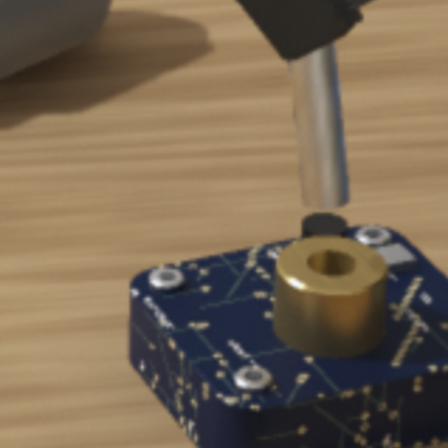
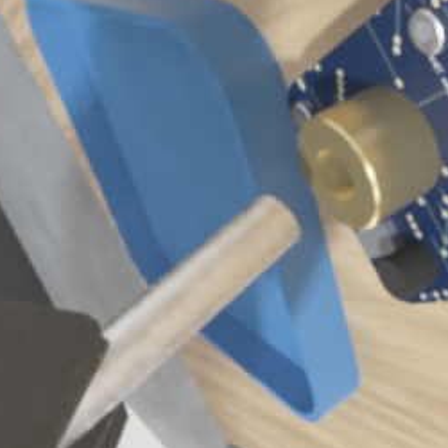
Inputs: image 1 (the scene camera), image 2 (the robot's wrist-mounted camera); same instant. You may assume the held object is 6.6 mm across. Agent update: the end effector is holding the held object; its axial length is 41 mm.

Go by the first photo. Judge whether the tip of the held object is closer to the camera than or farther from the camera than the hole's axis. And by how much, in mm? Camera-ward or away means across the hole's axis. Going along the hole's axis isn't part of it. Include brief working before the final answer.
The first photo: tip at [326, 200], hole at [332, 263]
The second photo: tip at [278, 218], hole at [334, 176]
Let g be the gap along the axis, d the offset away from the first photo's camera, and s the offset to the right in the first photo
s ≈ -1.3 mm
In the first photo it looks 8.6 mm out along the axis: 0.86 g + 0.51 d = 8.6
In the second photo it looks 1.0 mm across the axis (down is positive): 0.85 d - 0.52 s = 1.0
Solving: g = 9.8 mm, d = 0.4 mm
Final answer: Farther, 0.4 mm

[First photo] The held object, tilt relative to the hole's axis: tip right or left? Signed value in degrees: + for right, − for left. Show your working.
Tip at [326, 200]
20 mm back along its center line: [312, 65]
If it were straight, that would be at [334, 71]
The difference has a component of 21.7 px left
At about 7.51 px/mm, that's 21.7 / 7.51 = 2.9 mm
Its tail end leans asin(2.9 / 20) = 8° that way, so its tip points right
Final answer: +8

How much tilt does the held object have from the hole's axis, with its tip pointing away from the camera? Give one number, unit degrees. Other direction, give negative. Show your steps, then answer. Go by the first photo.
If it were straight, the held object would be seen about 60° from end-on
It's seen about 67° from end-on
Its tail end leans 67 - 60 = 7° farther from the camera, so its tip points closer to the camera
Final answer: -7
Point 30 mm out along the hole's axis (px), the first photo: [343, 71]
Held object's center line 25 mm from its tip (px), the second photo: [101, 371]
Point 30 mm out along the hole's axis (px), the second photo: [110, 303]
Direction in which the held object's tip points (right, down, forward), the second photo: [0.60, -0.59, 0.54]
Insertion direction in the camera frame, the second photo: [0.73, -0.46, 0.51]
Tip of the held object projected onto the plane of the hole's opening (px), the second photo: [341, 182]
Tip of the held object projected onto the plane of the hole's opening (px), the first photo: [323, 260]

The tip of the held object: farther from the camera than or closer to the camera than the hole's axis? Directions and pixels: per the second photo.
Closer
